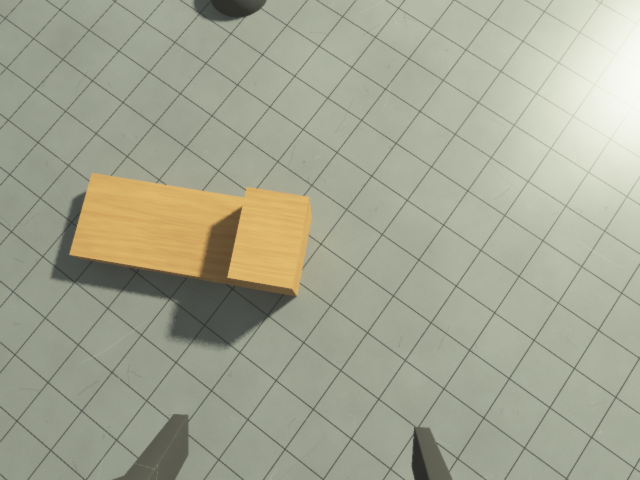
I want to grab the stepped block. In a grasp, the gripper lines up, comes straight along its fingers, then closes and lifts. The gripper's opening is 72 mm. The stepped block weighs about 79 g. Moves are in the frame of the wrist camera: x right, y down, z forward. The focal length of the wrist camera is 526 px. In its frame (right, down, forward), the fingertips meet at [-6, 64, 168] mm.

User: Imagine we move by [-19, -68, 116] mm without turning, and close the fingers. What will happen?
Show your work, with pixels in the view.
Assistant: Open fingertips: [206, 230] and [338, 236]
Their height above the table: 22 mm
Way in: clear.
The fingers overlap it by 19 mm from their tips.
Width at the pads: 34 mm
Once gripped, the pads press on it head-on.
Weight: about 79 g
Center of mass: [213, 236]
The pads can hold that.
Answer: It's held firmly, and lifts cleanly.

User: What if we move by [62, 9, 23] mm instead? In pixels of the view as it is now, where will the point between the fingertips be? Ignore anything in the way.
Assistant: [472, 440]

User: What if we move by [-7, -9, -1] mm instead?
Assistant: [277, 413]

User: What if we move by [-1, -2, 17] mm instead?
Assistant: [298, 417]

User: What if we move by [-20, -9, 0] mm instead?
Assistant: [238, 414]

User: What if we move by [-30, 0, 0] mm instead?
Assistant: [207, 441]

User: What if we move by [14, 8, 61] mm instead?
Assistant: [337, 407]
